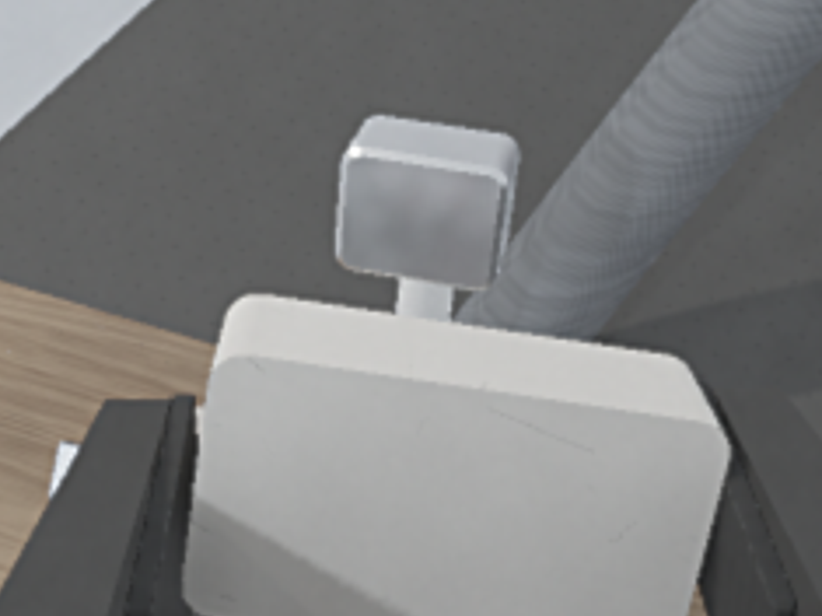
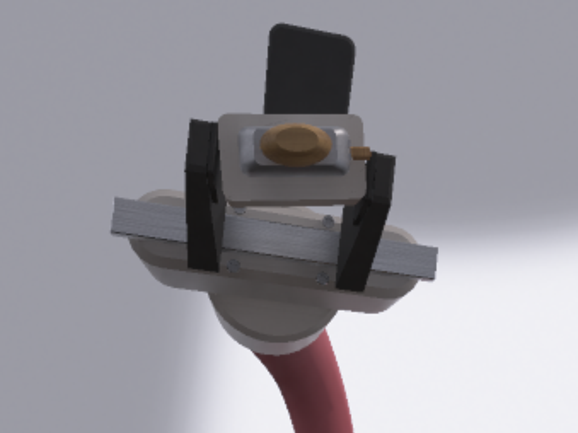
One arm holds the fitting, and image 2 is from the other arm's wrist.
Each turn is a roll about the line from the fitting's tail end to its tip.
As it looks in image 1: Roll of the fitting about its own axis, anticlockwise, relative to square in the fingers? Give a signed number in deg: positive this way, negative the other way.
-10
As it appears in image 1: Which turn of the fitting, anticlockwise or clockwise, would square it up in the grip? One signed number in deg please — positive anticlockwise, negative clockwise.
10
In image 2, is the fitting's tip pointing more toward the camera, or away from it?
toward
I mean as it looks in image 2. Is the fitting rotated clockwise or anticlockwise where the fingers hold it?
anticlockwise
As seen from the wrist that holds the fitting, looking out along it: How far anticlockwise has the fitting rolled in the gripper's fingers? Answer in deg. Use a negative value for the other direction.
-10
